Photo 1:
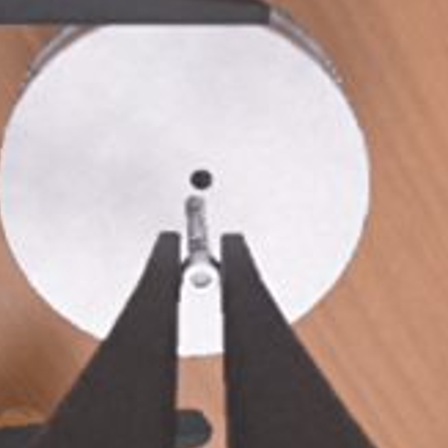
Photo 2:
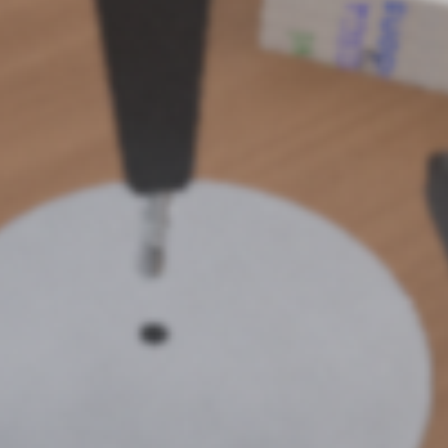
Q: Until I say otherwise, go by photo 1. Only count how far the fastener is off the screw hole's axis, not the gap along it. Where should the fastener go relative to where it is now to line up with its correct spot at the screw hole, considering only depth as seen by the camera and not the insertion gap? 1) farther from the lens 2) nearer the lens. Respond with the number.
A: 1
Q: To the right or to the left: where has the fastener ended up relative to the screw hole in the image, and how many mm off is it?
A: To the left, 1 mm
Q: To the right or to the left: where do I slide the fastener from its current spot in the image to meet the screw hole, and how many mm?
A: To the right, 1 mm
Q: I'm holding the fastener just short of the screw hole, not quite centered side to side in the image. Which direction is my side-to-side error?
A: Leftward.
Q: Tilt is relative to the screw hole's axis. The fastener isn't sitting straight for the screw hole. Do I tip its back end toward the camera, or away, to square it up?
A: Toward
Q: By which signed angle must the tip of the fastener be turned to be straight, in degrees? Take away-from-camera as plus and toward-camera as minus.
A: +3°
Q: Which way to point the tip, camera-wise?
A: Away from the camera.
